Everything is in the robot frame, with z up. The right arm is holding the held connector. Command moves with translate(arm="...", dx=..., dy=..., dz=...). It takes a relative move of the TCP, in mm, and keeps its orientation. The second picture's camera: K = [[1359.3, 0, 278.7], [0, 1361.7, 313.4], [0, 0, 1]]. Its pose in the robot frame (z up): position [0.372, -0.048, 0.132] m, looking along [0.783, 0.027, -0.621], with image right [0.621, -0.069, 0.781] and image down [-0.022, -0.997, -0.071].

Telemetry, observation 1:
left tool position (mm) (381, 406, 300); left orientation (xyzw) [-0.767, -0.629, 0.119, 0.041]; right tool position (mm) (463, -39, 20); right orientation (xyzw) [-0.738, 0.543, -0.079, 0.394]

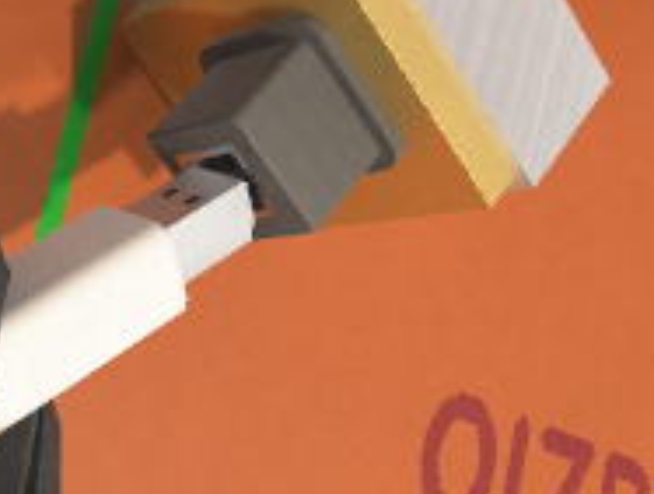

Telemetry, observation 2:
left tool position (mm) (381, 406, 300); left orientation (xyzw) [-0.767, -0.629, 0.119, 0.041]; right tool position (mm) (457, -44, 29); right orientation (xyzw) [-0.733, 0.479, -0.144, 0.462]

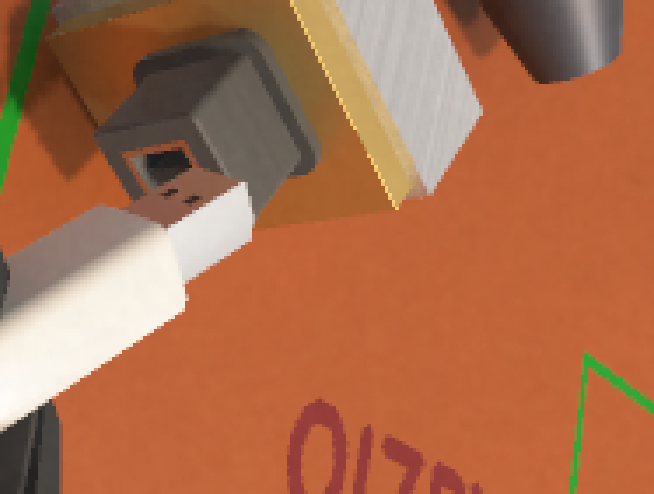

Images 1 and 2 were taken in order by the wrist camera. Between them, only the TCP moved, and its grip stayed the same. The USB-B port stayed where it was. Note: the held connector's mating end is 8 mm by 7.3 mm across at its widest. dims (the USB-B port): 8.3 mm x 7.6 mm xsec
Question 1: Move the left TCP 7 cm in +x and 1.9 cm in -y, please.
translate(arm="left", dx=70, dy=-19, dz=0)
